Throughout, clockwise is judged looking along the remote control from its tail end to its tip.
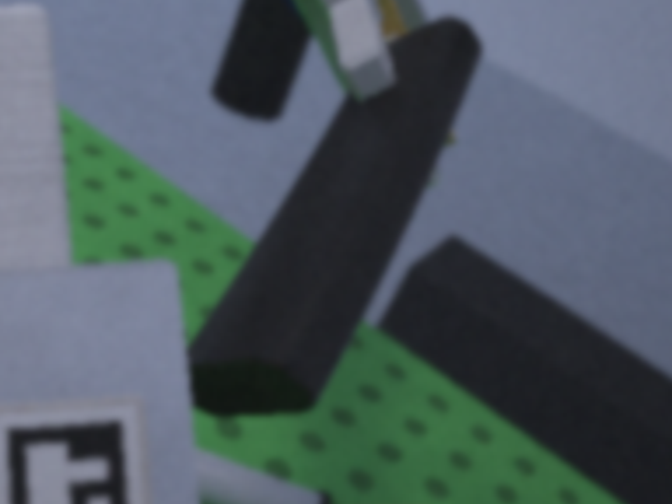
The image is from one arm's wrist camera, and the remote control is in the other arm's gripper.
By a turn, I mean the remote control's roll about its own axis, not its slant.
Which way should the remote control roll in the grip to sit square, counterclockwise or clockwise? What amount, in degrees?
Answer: Counterclockwise, 13°
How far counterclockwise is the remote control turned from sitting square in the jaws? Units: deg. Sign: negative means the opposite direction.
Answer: -13
